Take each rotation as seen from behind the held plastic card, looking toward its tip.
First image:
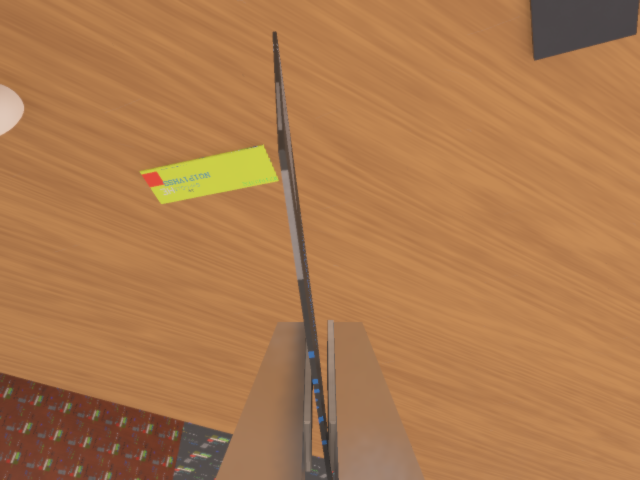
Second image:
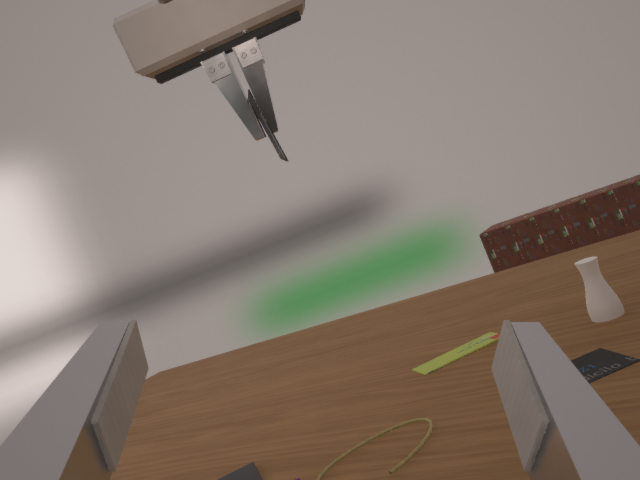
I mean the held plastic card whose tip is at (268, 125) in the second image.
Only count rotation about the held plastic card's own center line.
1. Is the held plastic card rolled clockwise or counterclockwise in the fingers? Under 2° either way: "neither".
clockwise

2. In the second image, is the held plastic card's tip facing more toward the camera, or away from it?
toward
